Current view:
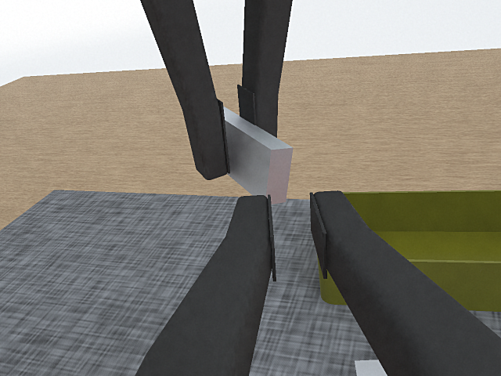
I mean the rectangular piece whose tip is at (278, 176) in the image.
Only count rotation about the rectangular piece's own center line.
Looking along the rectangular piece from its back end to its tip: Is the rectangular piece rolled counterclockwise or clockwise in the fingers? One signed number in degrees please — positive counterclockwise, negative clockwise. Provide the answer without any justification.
12

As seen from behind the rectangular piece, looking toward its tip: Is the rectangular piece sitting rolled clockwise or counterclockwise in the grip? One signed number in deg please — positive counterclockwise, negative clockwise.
12

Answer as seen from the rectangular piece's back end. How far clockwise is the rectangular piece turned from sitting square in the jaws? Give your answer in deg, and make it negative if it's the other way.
-12

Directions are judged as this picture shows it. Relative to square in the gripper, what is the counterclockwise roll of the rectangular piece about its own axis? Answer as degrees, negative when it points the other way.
-12
